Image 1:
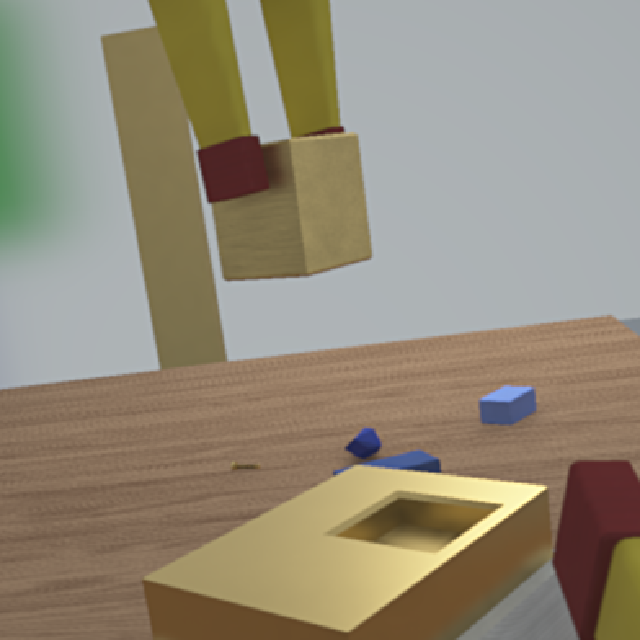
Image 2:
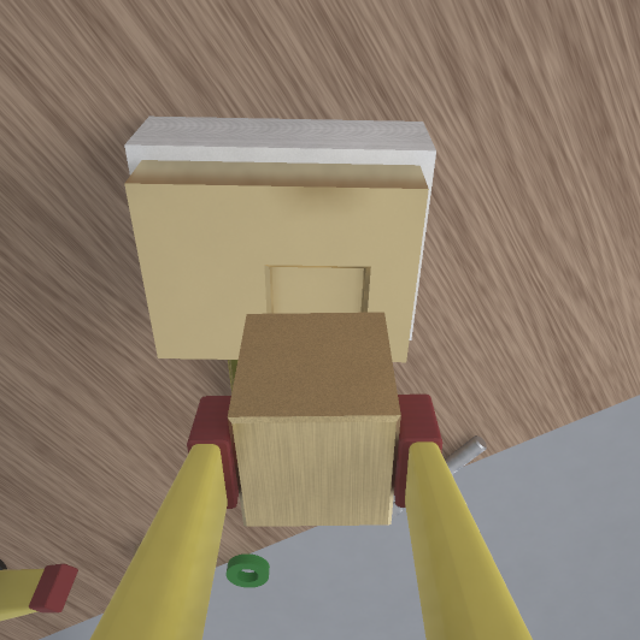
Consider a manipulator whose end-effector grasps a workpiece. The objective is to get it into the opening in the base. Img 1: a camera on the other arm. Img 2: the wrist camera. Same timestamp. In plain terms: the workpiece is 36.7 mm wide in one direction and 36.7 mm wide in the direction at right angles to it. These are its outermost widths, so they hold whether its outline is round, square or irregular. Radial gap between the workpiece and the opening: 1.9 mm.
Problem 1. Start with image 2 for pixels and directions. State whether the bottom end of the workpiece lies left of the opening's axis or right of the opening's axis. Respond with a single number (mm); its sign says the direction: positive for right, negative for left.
0
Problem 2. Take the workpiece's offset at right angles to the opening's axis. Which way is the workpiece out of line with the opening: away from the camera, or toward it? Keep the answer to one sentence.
It is out of line toward the camera.
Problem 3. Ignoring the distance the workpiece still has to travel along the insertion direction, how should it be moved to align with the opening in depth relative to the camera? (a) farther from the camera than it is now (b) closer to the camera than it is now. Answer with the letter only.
a
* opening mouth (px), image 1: [414, 519]
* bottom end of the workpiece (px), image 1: [298, 270]
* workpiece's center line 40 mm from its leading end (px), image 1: [281, 150]
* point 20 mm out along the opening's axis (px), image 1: [407, 462]
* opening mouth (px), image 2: [317, 310]
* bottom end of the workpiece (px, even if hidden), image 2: [316, 365]
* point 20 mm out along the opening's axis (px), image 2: [316, 337]
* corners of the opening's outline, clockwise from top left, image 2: [269, 269], [366, 270], [360, 348], [272, 347]
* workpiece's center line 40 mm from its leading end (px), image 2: [315, 470]
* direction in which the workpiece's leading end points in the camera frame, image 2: [0.00, -0.60, 0.80]
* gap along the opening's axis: 86 mm
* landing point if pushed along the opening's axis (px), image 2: [319, 234]
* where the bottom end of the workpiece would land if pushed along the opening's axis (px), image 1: [331, 505]
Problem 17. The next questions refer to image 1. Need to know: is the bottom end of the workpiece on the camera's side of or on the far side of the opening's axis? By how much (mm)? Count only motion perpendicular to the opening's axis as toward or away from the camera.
far side, 23 mm
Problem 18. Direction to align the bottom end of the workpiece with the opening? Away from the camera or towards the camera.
towards
